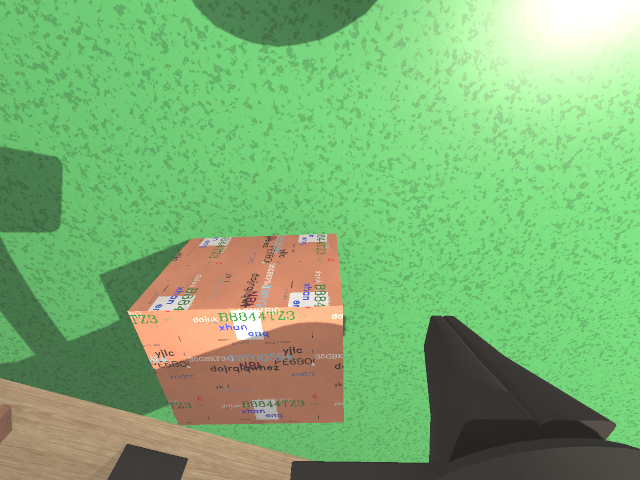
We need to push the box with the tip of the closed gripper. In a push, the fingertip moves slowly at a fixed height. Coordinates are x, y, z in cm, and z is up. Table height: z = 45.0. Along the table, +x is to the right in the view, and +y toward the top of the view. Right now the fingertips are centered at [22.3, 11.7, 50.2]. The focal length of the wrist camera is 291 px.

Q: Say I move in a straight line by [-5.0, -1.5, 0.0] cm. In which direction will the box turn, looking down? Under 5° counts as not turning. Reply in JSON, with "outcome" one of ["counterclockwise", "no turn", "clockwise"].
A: {"outcome": "no turn"}

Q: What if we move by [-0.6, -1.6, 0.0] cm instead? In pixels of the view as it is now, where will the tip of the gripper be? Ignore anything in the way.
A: [417, 358]

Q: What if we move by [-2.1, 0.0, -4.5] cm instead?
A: [369, 267]

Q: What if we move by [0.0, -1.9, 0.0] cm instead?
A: [429, 363]

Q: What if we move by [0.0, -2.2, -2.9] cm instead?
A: [410, 321]

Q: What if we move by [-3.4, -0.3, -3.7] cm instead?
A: [345, 280]

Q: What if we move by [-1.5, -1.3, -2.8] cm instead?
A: [383, 307]

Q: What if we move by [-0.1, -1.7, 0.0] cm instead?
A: [428, 360]

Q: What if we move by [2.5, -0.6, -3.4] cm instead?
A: [461, 290]
